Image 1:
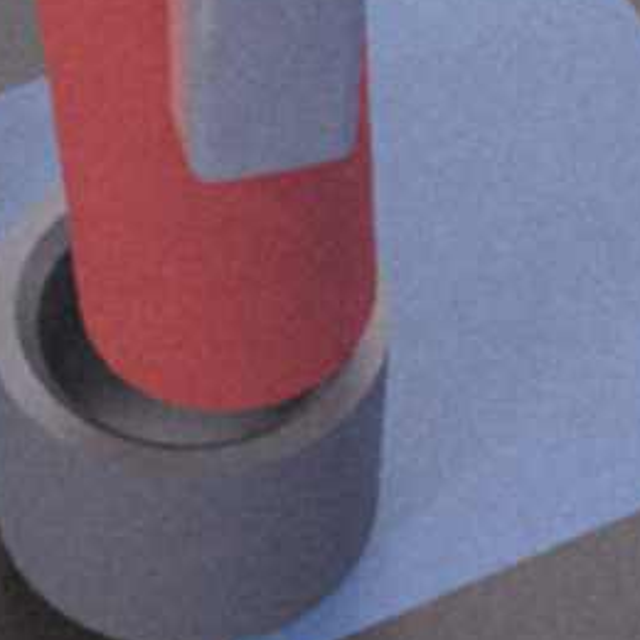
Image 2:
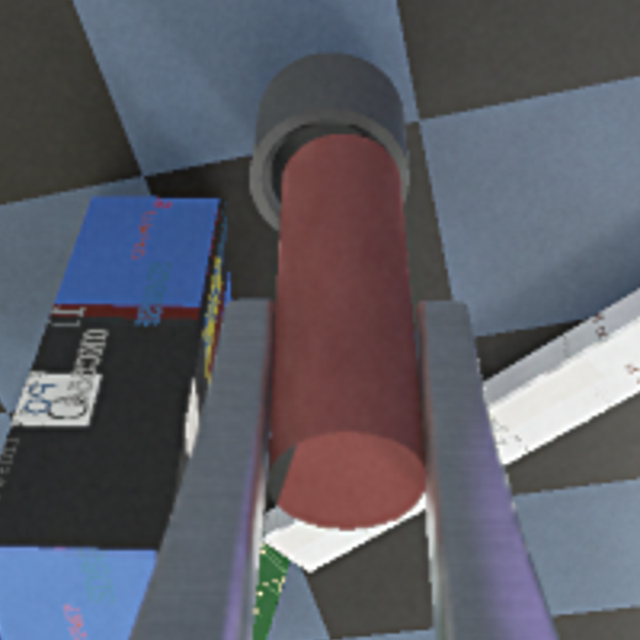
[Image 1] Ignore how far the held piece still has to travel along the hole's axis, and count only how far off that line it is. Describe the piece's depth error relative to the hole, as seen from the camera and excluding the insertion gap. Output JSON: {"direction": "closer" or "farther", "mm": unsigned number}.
{"direction": "closer", "mm": 1.3}
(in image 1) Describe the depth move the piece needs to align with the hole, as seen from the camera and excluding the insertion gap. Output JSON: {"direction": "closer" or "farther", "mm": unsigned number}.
{"direction": "farther", "mm": 1.3}
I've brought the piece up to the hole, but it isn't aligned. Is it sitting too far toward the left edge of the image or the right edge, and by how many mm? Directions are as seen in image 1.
The right edge, 2.3 mm
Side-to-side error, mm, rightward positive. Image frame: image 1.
2.3 mm
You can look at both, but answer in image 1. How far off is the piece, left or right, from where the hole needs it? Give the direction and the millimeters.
2.3 mm right
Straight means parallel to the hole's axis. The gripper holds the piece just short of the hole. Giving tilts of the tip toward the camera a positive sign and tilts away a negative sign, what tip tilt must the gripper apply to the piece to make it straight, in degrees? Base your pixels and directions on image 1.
+2°
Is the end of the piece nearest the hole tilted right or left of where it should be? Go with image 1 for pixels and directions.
right
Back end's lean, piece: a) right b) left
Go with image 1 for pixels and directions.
b
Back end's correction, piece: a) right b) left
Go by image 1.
a
